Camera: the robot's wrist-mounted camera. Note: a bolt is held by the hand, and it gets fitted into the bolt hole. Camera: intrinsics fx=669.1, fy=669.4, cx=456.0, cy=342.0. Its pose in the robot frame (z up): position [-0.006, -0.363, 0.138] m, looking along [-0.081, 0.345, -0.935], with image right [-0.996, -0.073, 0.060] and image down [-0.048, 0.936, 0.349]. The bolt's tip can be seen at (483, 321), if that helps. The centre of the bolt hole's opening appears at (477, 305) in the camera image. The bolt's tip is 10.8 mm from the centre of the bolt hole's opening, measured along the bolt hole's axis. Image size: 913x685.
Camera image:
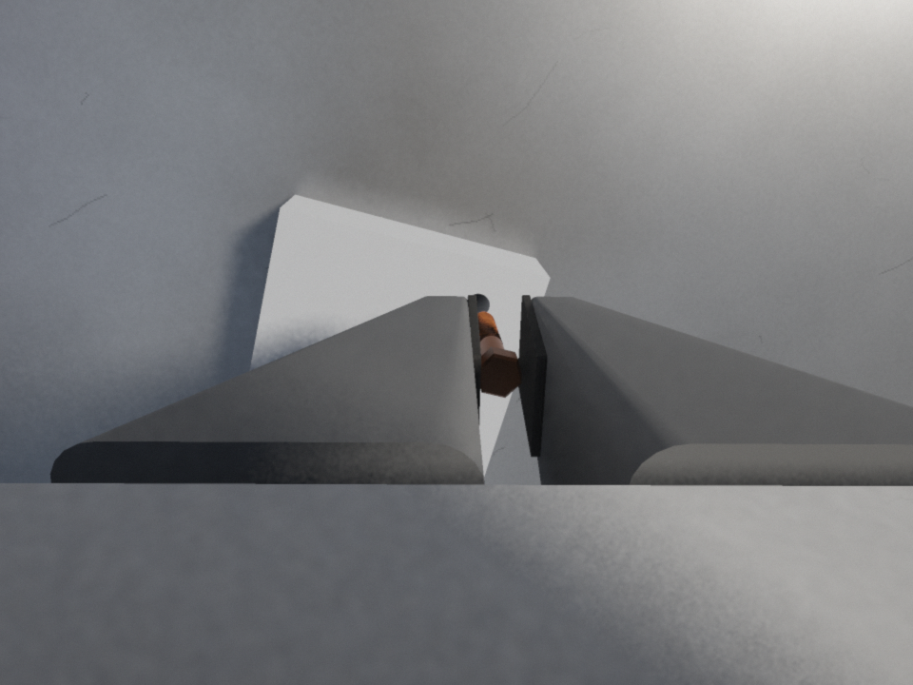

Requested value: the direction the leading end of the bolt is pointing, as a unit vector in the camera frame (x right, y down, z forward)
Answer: [-0.06, -0.35, 0.94]

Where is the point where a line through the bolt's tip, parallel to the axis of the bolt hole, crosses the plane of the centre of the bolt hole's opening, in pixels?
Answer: (477, 303)

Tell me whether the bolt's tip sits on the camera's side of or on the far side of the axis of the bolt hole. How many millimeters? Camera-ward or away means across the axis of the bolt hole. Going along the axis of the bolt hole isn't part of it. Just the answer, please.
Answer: Camera's side, 0.3 mm

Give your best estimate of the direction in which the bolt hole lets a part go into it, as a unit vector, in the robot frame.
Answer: [0.00, 0.00, -1.00]

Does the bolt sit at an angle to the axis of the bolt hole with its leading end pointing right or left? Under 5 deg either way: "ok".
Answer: ok

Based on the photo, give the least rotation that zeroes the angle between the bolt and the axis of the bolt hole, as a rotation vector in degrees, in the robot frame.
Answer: [0, 0, 0]

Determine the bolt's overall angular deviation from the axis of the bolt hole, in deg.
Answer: 0 deg
